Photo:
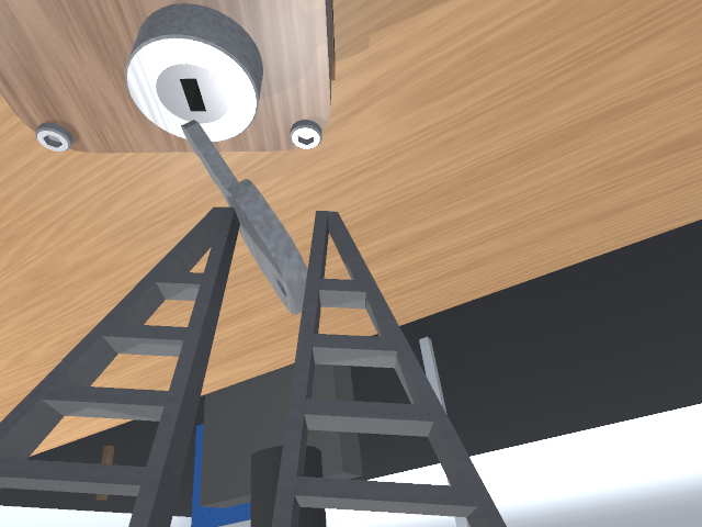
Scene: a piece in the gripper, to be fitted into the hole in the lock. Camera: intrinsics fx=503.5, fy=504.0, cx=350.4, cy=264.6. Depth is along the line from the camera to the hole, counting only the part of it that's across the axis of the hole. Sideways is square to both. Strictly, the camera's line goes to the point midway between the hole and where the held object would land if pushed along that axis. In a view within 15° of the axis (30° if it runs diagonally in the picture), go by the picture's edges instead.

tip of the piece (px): [188, 126]
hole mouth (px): [193, 95]
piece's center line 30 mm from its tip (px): [276, 258]
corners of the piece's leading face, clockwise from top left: [180, 125], [193, 119], [196, 127], [183, 133]
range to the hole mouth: 9.8 cm
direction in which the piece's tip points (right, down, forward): [-0.55, -0.76, 0.33]
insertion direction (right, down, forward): [-0.01, -0.84, 0.54]
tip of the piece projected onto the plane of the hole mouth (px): [194, 103]

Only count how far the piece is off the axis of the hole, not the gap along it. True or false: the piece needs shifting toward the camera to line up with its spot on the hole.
True

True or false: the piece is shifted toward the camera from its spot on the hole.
False

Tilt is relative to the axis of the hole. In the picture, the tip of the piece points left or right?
left

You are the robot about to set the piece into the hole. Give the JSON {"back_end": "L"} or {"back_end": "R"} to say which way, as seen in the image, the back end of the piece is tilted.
{"back_end": "R"}
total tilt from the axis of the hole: 35°
